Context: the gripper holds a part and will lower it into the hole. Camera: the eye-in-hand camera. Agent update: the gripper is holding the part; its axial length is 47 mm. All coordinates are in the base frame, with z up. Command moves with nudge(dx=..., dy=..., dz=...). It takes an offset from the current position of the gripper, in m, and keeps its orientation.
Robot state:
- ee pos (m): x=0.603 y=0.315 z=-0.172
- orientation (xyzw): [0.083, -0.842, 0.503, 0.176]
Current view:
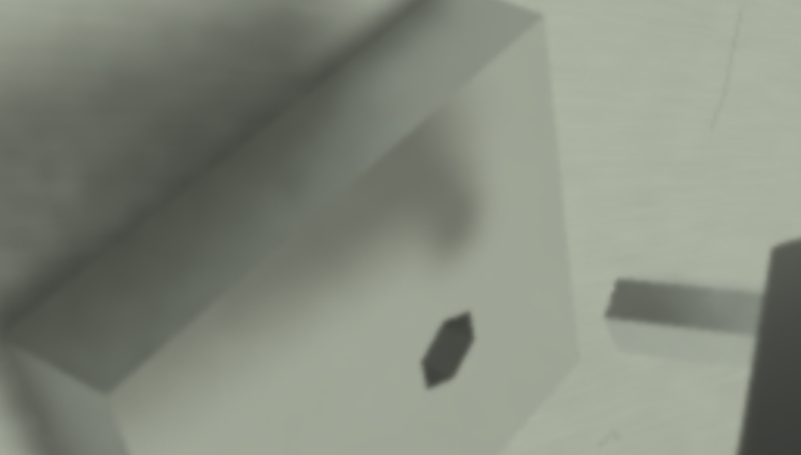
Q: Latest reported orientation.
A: [0.083, -0.842, 0.503, 0.176]
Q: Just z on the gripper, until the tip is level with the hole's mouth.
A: nudge(dx=0.000, dy=0.000, dz=-0.018)
